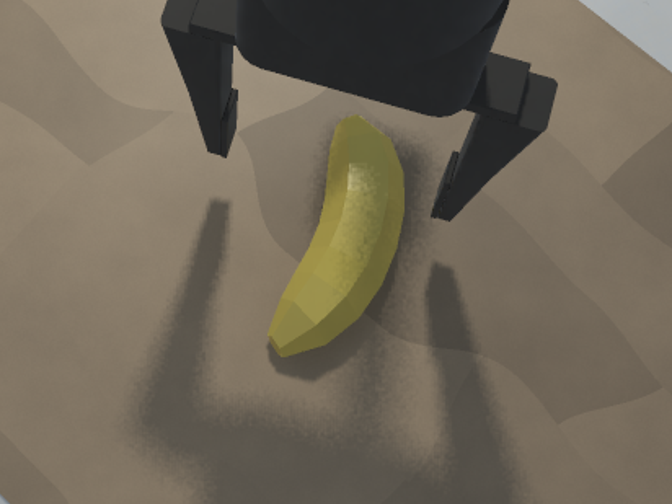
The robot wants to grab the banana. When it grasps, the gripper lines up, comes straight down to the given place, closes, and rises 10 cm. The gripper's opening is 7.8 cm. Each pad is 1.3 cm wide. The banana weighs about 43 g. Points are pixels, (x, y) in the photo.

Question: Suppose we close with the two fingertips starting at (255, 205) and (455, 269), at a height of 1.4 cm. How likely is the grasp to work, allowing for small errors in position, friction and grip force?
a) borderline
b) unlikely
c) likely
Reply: a
